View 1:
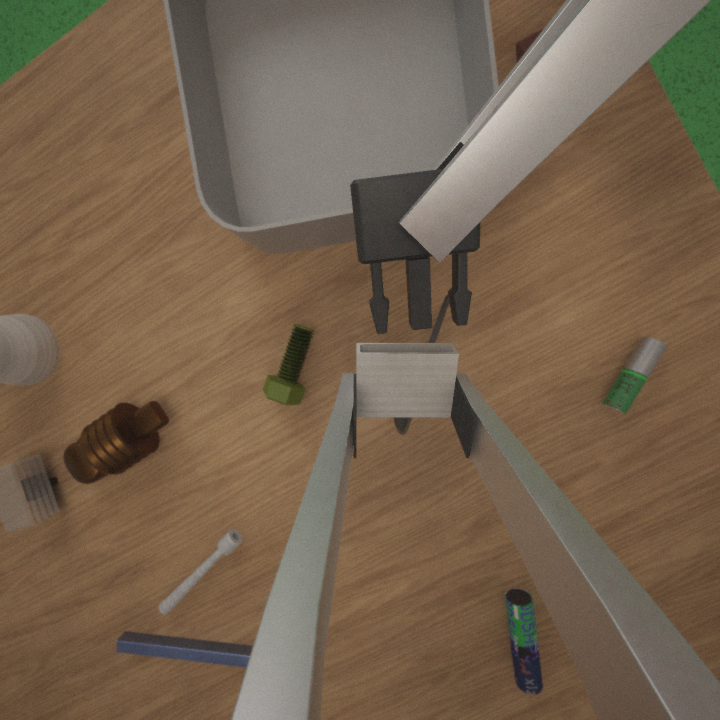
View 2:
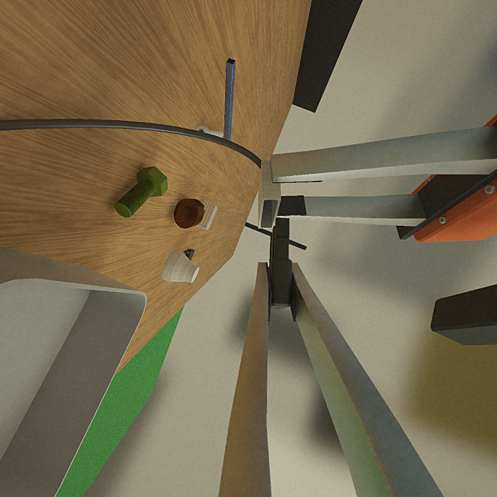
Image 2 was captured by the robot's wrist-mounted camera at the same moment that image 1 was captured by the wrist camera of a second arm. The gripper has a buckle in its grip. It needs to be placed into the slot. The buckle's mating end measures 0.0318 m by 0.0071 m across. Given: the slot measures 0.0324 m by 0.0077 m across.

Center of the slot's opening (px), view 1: x=405, y=348
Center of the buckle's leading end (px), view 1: x=420, y=326
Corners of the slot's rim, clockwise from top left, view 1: x=359, y=344, x=449, y=344, x=454, y=352, x=359, y=352
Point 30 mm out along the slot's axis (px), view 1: x=411, y=260
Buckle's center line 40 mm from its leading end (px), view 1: x=414, y=190
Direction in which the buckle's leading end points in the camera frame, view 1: [0.11, 0.92, 0.38]
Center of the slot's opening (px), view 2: x=268, y=215
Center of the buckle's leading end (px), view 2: x=279, y=227
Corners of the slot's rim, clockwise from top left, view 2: x=264, y=199, x=278, y=200, x=271, y=227, x=260, y=227
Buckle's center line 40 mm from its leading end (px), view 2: x=276, y=299
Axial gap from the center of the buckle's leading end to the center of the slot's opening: 9.9 mm
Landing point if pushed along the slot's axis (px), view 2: x=278, y=212
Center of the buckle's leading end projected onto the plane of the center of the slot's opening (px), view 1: x=418, y=354
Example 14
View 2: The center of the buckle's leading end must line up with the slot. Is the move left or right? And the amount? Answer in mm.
Left, 6.0 mm
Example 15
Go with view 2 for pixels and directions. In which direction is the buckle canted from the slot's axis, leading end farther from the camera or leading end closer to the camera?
Closer
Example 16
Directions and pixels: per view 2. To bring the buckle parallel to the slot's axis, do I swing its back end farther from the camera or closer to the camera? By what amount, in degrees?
Closer, 6°
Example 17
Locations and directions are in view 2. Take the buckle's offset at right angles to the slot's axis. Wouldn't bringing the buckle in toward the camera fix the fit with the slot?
No
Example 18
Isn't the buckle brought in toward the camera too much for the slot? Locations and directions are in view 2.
Yes
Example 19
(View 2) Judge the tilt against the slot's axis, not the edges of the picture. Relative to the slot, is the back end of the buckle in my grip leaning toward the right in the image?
No
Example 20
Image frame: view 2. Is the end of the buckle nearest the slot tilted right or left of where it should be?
right
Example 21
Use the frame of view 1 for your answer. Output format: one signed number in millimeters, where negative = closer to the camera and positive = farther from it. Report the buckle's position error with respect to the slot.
-4.9
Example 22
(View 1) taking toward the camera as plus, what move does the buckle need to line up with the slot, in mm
-4.9 mm
